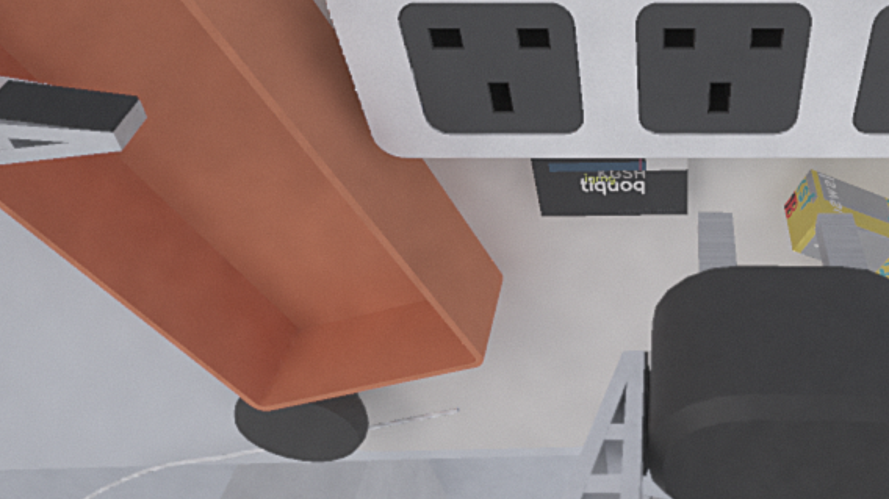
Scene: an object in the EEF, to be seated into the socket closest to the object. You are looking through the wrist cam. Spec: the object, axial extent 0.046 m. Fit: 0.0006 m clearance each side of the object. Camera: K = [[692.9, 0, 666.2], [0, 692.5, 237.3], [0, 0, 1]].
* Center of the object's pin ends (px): (768, 256)
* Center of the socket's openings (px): (720, 73)
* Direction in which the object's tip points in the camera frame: [0.01, -0.67, 0.75]
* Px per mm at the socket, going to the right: 3.9
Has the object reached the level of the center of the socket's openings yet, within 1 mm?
No
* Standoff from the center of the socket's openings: 64.3 mm
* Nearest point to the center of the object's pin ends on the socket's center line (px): (740, 241)
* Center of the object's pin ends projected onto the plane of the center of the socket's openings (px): (742, 86)
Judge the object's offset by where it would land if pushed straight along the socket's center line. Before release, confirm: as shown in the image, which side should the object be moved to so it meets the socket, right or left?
Left
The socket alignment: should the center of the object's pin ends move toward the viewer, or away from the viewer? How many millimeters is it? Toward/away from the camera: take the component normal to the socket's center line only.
Toward, 4.9 mm
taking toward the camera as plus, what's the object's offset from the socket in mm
-4.9 mm
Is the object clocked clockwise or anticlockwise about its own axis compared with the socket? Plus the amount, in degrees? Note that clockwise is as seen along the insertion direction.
0 degrees
